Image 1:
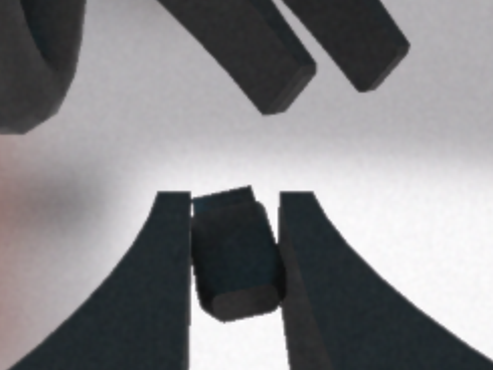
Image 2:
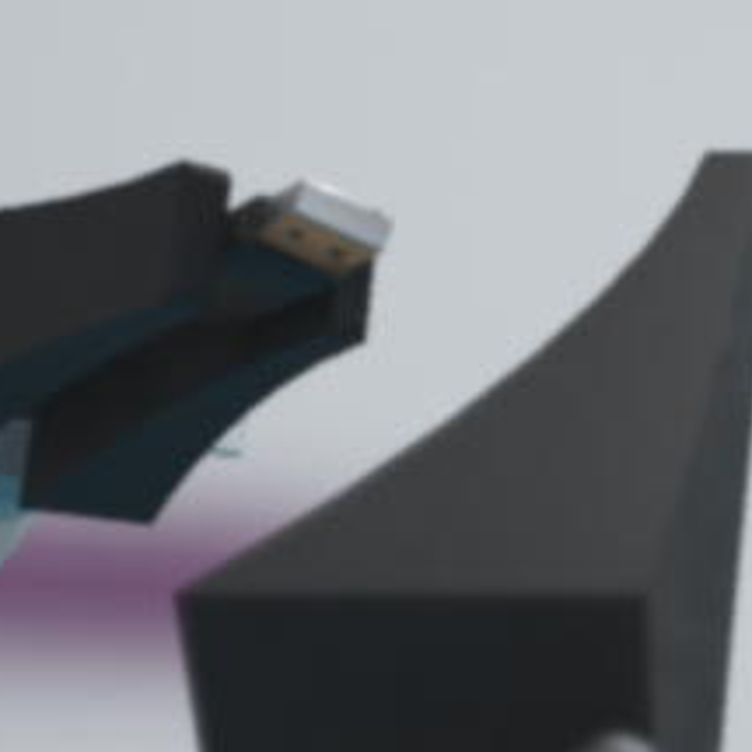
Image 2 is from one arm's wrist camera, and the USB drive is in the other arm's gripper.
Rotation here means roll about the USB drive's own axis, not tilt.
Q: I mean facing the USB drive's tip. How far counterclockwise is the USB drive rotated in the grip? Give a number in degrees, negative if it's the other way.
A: -12

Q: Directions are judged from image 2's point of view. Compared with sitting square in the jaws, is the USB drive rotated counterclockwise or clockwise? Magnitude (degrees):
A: Clockwise, 12°

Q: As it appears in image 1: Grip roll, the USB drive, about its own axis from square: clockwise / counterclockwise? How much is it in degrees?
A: Counterclockwise, 12°
